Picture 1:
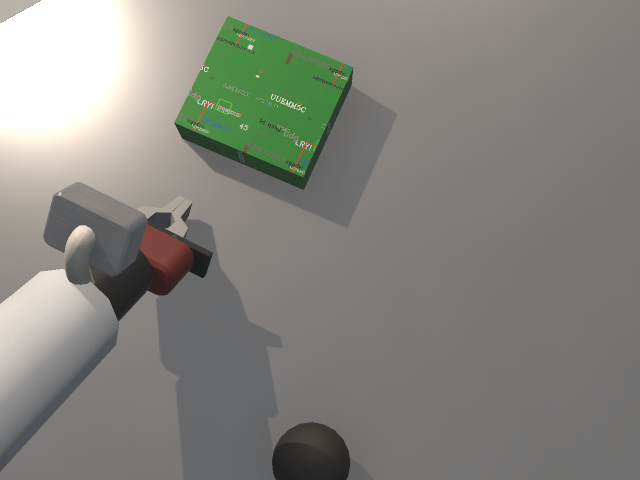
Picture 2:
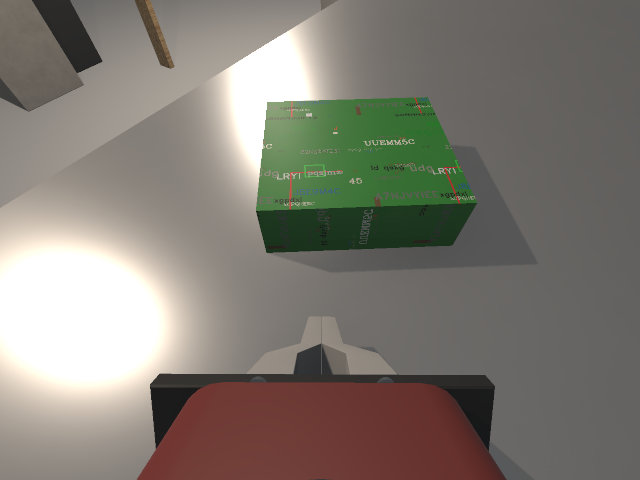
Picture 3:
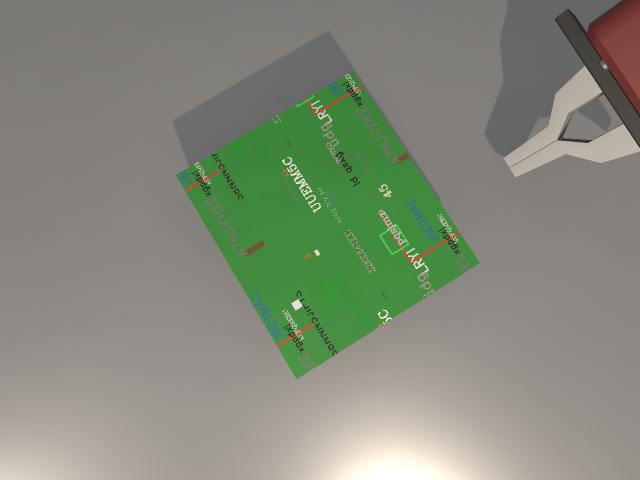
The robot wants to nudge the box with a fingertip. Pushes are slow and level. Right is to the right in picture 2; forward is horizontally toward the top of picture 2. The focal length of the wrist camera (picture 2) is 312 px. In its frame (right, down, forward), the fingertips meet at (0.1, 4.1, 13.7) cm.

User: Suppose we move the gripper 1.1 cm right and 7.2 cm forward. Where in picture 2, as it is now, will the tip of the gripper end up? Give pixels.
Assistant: (340, 209)

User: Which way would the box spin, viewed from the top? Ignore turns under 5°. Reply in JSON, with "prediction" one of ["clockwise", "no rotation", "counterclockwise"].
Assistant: {"prediction": "no rotation"}
